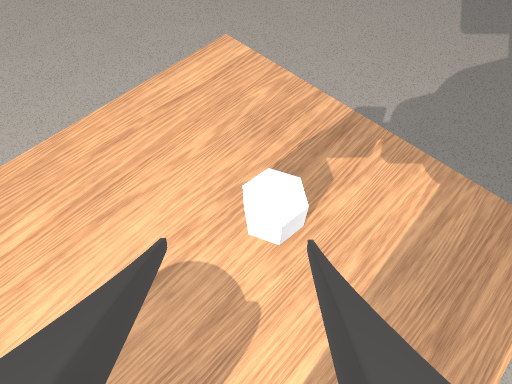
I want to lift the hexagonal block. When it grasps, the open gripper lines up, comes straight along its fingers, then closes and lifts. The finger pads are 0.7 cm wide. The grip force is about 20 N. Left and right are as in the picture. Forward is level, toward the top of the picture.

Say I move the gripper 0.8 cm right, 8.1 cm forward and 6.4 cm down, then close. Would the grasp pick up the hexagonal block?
No
